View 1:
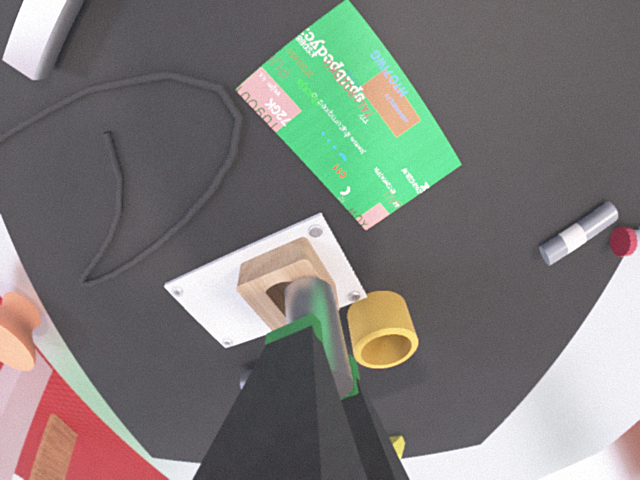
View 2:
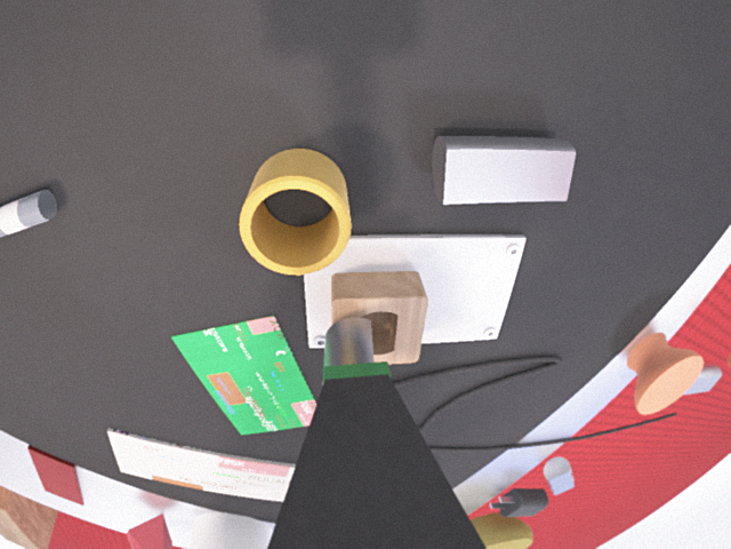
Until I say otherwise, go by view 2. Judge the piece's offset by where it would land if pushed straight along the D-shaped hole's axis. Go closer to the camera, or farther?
Farther.
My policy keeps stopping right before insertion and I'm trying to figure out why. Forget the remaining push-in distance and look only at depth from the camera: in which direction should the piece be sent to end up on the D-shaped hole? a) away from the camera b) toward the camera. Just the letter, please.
a
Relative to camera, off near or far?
Near
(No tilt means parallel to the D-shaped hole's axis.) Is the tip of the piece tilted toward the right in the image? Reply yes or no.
yes
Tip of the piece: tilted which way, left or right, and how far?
3° to the right
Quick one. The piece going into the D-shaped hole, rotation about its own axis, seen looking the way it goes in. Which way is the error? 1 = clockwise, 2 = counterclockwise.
2
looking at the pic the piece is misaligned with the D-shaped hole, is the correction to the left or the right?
to the right
